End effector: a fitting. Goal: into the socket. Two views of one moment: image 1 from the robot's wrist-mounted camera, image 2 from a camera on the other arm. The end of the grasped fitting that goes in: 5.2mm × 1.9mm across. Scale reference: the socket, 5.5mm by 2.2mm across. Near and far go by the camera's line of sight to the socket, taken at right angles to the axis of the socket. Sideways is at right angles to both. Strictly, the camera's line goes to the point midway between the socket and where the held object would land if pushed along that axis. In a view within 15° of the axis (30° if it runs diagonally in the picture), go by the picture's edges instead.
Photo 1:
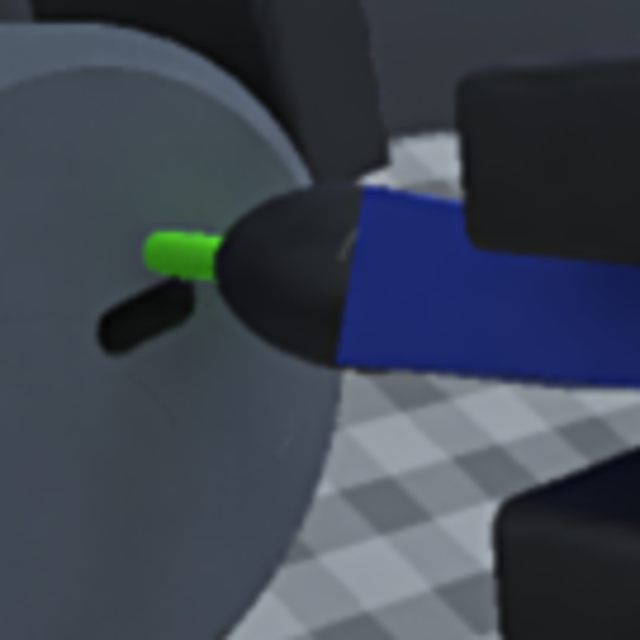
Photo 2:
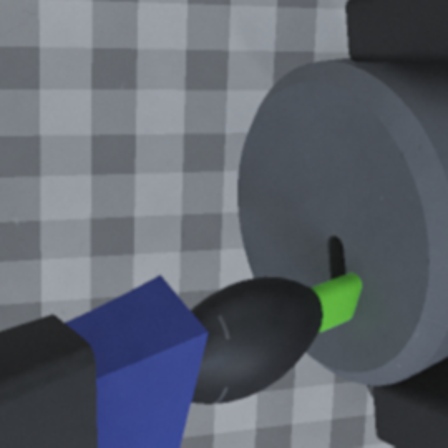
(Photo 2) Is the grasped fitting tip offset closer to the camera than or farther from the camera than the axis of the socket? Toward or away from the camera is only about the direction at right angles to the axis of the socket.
Closer
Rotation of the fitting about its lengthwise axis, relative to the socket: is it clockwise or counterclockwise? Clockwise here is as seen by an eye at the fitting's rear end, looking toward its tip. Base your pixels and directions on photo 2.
Clockwise
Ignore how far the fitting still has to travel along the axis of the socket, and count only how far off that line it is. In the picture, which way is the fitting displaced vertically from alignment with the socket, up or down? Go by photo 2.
Down
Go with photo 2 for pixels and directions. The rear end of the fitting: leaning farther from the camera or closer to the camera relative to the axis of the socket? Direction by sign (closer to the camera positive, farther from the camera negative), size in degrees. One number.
0
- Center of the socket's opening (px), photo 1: [147, 315]
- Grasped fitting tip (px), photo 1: [187, 256]
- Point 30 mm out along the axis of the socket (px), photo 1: [628, 389]
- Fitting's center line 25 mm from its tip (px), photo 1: [574, 304]
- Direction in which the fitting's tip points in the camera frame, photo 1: [-0.75, 0.02, 0.66]
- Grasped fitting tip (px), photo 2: [350, 296]
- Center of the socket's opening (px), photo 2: [337, 264]
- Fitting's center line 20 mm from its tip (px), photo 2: [159, 372]
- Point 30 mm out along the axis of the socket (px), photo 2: [14, 379]
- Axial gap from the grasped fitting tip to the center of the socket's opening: 0 mm
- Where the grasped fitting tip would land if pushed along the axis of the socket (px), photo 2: [352, 295]
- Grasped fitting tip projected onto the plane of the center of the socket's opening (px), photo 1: [185, 255]
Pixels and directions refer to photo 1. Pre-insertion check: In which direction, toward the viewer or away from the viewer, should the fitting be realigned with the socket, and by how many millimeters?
Toward the viewer, 2 mm
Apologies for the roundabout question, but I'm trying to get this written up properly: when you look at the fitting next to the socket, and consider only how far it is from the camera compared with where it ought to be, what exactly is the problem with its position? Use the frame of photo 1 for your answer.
It's too far from the camera
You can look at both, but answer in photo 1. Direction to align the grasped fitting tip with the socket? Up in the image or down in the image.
Down
